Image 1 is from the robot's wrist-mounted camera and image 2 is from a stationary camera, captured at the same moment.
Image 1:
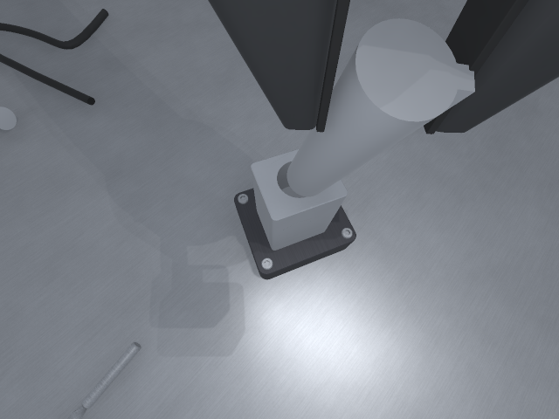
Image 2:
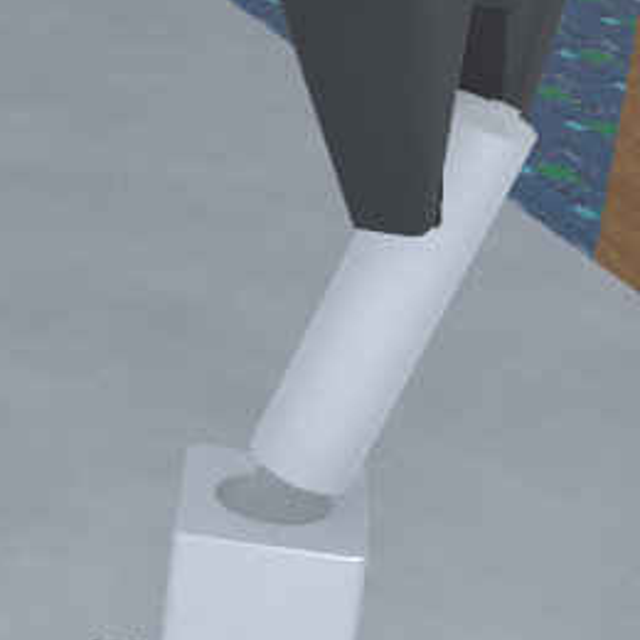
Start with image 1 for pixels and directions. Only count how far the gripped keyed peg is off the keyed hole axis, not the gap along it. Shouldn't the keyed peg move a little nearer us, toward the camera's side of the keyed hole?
No

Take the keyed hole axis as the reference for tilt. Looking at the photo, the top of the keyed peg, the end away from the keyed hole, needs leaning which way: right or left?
left

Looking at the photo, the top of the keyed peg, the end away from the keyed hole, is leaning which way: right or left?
right

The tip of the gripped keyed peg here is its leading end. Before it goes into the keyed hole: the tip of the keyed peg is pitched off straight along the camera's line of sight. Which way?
Away from the lens

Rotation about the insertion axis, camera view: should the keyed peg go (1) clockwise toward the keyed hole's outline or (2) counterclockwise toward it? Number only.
2

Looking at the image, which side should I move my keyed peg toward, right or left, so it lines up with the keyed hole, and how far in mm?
Left, 3.2 mm
